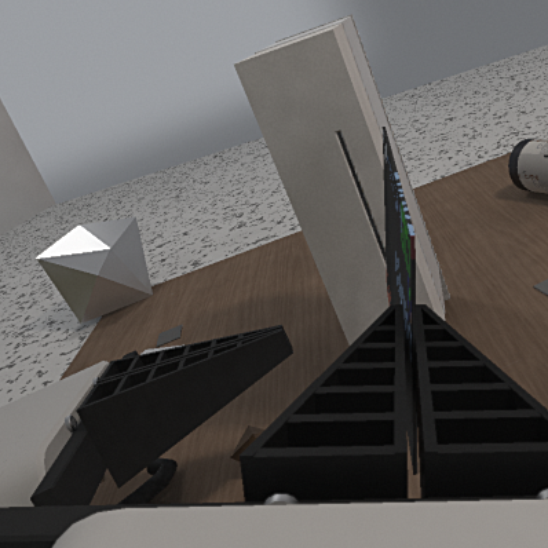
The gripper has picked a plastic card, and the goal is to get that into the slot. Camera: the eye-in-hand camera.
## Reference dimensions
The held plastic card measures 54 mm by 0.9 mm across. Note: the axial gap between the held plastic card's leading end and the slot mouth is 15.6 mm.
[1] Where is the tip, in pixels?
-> (386, 211)

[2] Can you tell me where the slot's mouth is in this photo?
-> (366, 207)

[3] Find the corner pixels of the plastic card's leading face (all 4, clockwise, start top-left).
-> (382, 131), (385, 131), (389, 284), (386, 284)

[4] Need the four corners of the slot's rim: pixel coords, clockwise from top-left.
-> (337, 136), (341, 134), (393, 274), (389, 275)

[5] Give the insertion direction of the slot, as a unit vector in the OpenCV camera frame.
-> [-0.01, -0.32, 0.95]

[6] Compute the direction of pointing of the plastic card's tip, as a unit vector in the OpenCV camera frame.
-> [-0.08, -0.35, 0.93]

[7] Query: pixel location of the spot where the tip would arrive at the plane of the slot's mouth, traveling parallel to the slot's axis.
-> (386, 196)

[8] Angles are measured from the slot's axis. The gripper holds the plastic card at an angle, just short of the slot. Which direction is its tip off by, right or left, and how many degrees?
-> Left, 4 degrees

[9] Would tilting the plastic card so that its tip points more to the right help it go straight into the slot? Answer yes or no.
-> yes

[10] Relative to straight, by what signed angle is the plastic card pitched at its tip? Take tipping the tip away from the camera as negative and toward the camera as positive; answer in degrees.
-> +2°

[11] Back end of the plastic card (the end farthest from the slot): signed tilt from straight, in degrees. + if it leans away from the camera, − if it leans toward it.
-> 2°

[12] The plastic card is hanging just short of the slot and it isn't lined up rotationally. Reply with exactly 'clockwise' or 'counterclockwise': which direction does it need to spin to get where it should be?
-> counterclockwise

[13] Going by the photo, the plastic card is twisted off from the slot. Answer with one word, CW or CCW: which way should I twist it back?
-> CCW

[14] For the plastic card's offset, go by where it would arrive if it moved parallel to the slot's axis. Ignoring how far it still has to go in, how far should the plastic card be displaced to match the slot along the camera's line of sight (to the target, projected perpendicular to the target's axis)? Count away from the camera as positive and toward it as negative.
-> +4.5 mm
